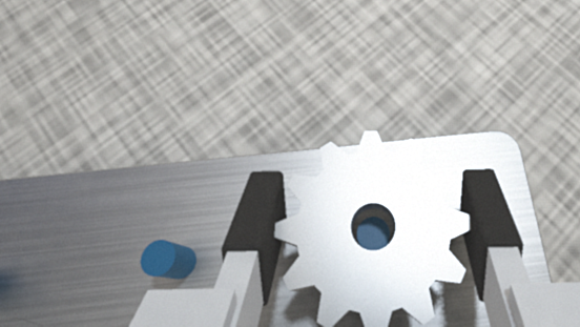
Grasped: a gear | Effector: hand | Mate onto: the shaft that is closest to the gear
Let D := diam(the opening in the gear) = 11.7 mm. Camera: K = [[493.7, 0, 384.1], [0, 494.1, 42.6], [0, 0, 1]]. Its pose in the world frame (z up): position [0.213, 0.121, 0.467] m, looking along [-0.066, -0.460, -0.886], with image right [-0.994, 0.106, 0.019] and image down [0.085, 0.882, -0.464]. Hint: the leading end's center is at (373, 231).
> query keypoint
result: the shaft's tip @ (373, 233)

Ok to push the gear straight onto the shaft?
Yes. It's lined up and straight, so slide it straight on.

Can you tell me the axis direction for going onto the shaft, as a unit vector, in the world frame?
[0.00, 0.00, -1.00]

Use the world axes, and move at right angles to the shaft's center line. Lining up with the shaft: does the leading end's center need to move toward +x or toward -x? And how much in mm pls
0.0 mm

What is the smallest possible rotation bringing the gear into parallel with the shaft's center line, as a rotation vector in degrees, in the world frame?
[0, 0, 0]

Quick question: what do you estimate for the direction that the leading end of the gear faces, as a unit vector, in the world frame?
[0.00, 0.00, -1.00]
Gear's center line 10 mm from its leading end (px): (373, 226)
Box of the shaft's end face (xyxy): [357, 216, 389, 251]
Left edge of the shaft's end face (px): (357, 233)
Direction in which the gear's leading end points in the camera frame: [-0.02, 0.46, 0.89]
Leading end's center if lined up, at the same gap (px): (373, 231)
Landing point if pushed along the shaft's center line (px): (373, 233)
